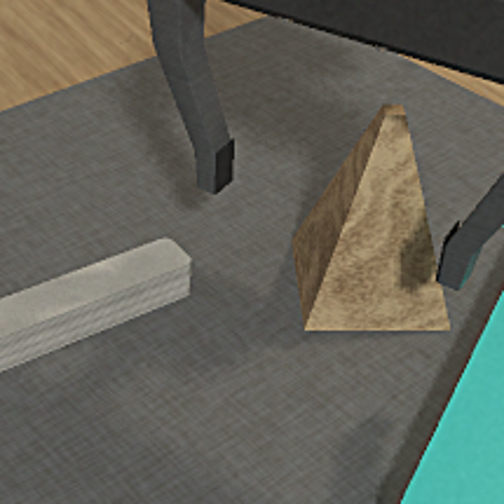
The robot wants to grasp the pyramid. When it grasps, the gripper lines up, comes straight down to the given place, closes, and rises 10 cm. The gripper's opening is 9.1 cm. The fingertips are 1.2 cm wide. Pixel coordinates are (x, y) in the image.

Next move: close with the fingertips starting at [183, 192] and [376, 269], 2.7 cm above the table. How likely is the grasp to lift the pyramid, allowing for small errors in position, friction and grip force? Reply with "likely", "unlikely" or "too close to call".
unlikely
